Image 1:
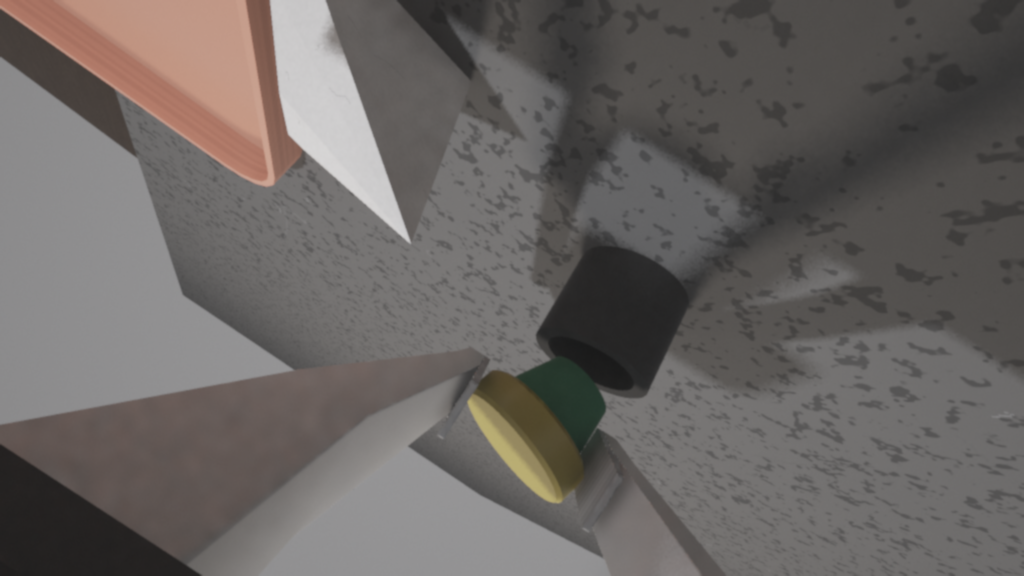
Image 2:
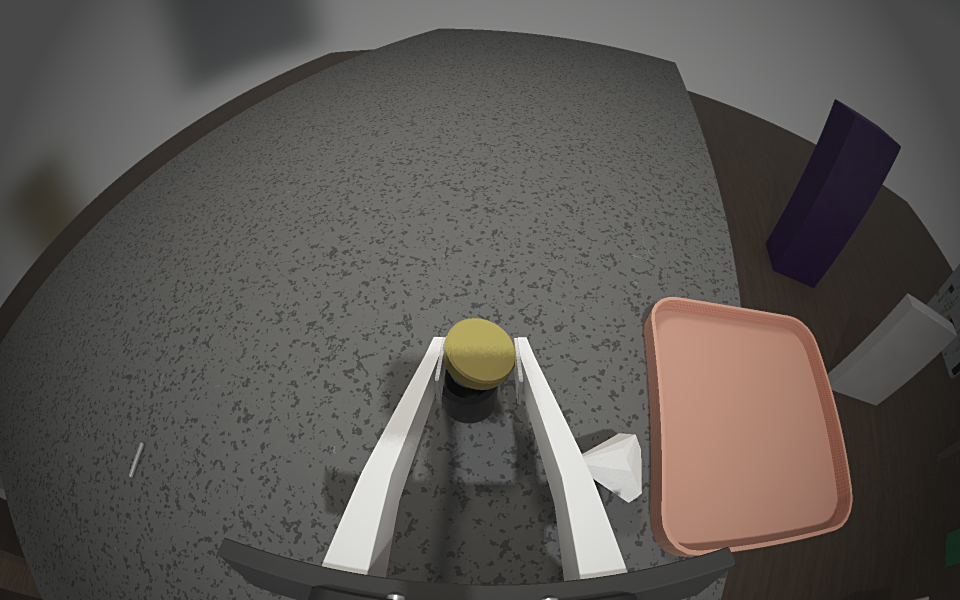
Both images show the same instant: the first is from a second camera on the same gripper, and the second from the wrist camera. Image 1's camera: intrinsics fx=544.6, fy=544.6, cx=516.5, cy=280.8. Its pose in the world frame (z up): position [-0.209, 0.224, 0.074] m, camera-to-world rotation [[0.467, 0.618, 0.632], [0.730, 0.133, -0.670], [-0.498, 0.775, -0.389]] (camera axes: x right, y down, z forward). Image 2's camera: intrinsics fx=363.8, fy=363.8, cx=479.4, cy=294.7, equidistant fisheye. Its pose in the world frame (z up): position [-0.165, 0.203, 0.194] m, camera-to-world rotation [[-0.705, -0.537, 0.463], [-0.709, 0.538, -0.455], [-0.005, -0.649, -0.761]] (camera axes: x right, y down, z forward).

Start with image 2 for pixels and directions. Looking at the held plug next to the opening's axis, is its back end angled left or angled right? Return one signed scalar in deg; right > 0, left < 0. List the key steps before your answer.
Leading end at [467, 370]
20 mm back along its center line: [480, 352]
If it were straight, that would be at [465, 349]
The difference has a component of 14.4 px right
At about 2.2 px/mm, that's 14.4 / 2.2 = 6.5 mm
Its back end leans asin(6.5 / 20) = 19° that way, so its leading end points left
So: +19

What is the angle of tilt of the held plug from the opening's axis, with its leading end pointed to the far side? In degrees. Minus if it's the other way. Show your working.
Leading end at [467, 370]
20 mm back along its center line: [480, 352]
If it were straight, that would be at [465, 349]
The difference has a component of 2.1 px to the near side
At about 1.87 px/mm, that's 2.1 / 1.87 = 1.1 mm
Its back end leans asin(1.1 / 20) = 3° that way, so its leading end points to the far side
So: +3

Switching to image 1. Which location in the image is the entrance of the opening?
[589, 364]

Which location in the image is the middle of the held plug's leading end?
[579, 385]

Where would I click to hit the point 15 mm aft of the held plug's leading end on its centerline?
[535, 424]

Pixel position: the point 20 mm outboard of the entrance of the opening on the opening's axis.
[553, 432]

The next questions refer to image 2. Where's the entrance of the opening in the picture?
[467, 376]

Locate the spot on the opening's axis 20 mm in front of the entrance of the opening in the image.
[466, 356]

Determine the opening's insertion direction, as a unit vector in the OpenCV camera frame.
[0.00, 0.65, 0.76]

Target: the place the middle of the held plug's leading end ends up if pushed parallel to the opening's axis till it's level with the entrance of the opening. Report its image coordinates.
[467, 376]

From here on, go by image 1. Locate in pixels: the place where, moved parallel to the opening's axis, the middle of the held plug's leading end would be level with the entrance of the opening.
[590, 364]

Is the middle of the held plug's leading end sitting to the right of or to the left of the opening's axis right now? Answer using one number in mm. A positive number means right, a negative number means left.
+0.2
